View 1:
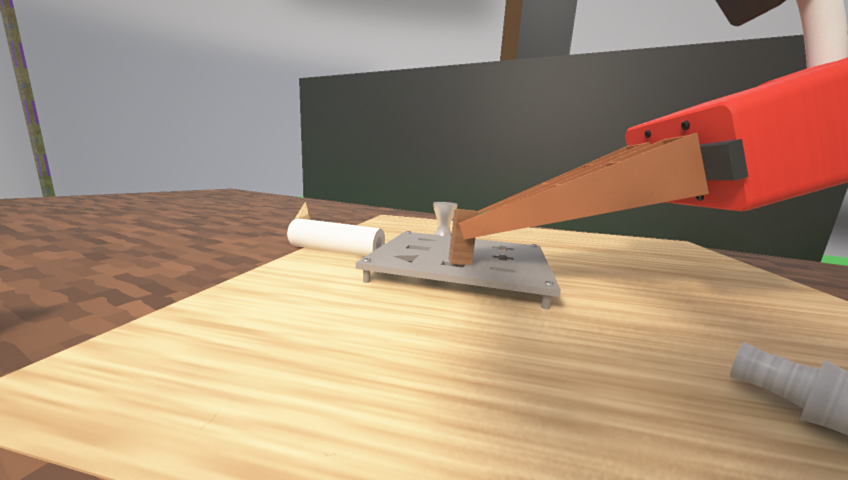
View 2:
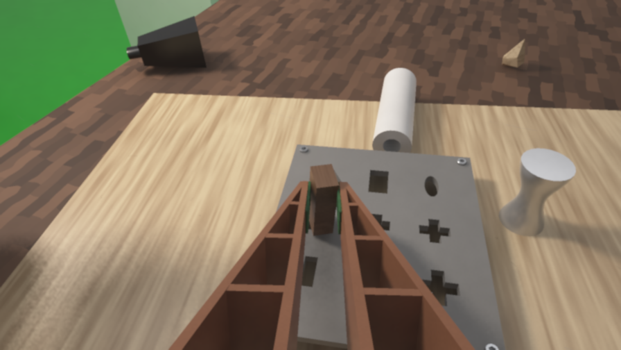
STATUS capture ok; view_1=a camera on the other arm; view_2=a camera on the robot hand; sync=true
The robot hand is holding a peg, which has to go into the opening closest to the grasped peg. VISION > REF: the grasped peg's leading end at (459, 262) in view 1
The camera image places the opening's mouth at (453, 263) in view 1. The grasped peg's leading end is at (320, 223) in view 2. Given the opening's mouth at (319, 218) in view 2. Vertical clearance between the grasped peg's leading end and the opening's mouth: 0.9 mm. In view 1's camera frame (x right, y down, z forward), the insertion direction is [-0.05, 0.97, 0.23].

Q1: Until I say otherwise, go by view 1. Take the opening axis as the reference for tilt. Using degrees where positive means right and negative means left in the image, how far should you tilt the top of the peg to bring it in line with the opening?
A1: -2°
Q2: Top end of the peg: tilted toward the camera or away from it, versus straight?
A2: Away
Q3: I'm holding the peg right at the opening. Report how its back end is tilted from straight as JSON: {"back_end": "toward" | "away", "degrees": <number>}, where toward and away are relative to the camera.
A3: {"back_end": "away", "degrees": 5}
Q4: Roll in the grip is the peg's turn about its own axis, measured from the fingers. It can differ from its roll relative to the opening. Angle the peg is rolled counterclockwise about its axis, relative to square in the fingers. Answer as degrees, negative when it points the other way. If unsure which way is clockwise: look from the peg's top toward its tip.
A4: 13
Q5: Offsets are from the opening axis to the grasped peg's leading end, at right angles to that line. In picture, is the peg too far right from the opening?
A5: Yes
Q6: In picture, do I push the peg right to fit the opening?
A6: No
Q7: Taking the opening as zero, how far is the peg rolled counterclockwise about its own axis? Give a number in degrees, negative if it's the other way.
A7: 21
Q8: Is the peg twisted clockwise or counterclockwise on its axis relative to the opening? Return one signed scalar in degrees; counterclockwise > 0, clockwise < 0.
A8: 21
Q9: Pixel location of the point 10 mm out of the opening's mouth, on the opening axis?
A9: (454, 249)
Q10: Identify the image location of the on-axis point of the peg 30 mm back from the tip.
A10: (465, 218)
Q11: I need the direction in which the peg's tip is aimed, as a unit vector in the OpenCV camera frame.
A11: [-0.10, 0.98, 0.16]
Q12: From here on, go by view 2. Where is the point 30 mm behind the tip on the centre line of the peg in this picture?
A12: (323, 183)
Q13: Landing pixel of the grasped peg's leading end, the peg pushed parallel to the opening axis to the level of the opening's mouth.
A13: (320, 224)
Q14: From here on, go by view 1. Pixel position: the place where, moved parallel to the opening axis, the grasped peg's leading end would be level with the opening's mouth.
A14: (459, 263)
